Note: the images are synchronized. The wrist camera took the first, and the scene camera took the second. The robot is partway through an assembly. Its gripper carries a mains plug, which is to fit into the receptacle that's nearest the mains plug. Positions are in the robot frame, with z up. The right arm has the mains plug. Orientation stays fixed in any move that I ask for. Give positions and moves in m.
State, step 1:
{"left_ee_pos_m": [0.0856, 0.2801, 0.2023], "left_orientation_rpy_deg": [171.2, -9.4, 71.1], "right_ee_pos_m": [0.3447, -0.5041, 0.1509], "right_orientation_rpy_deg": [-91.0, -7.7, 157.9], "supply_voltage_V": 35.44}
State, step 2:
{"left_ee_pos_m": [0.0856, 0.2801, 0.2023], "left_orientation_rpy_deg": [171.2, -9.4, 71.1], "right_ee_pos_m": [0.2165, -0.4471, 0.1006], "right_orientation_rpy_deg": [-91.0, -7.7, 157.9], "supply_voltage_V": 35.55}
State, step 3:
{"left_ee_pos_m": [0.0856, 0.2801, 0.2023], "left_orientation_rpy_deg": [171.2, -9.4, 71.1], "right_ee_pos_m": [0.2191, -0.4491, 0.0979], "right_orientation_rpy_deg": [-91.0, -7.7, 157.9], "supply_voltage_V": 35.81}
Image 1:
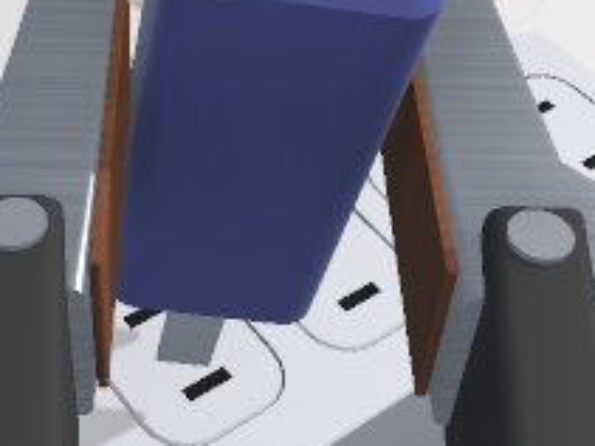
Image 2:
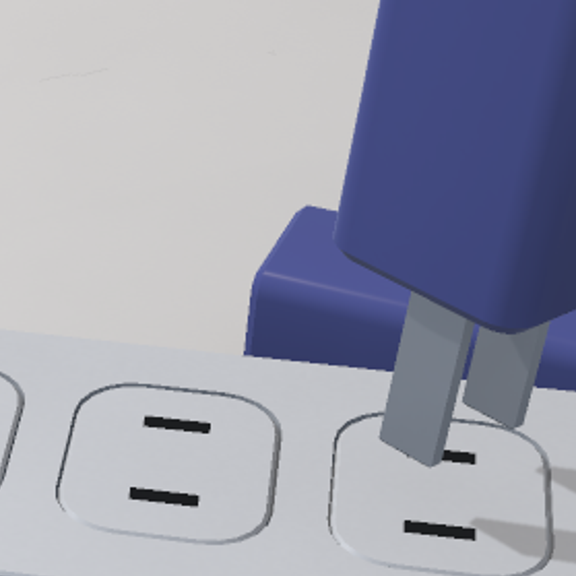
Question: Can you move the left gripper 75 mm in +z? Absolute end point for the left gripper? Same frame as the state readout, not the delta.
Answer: [0.0856, 0.2801, 0.2773]

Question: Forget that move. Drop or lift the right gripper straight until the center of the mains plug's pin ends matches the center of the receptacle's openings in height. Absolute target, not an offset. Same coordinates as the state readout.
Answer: [0.2191, -0.4491, 0.0910]
